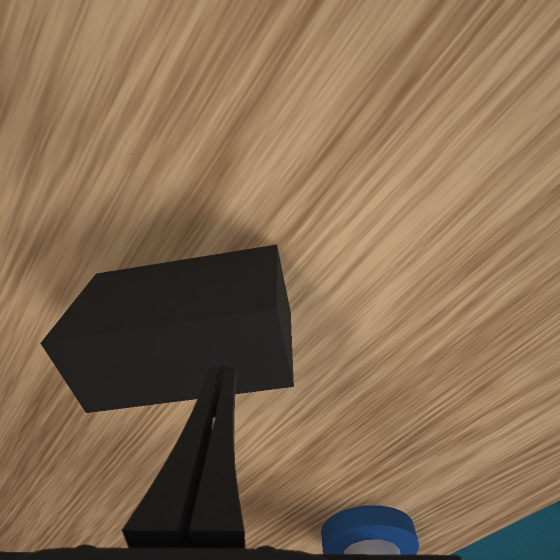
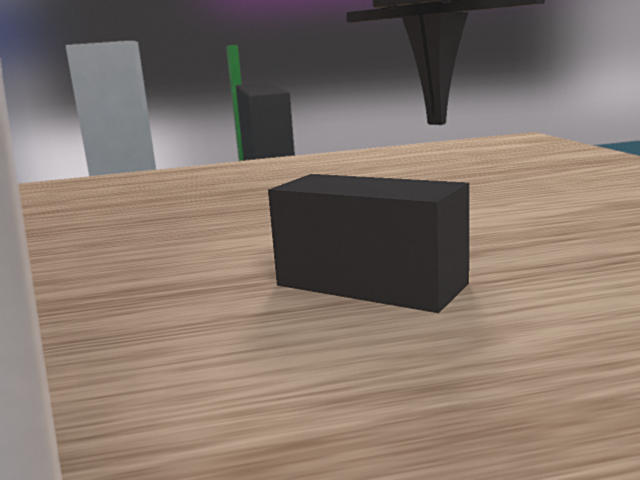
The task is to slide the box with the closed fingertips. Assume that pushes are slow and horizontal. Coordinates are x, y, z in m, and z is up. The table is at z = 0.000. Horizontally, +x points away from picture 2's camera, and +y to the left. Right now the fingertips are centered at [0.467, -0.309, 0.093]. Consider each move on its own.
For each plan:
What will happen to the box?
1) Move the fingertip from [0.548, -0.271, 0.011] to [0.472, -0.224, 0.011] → It slides, and turns counterclockwise by about 45° (seen from above).
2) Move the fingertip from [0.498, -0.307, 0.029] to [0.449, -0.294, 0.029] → It slides, and turns clockwise by about 30° (seen from above).
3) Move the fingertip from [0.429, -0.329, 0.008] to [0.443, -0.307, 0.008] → It slides along with almost no turn.
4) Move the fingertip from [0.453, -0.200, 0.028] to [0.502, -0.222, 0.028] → It slides, and turns clockwise by about 30° (seen from above).
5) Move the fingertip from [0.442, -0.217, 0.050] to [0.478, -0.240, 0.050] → It slides, and turns clockwise by about 20° (seen from above).
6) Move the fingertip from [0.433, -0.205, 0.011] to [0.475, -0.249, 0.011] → It slides, and turns clockwise by about 25° (seen from above).
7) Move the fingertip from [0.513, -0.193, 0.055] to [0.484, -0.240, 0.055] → It slides along with almost no turn.
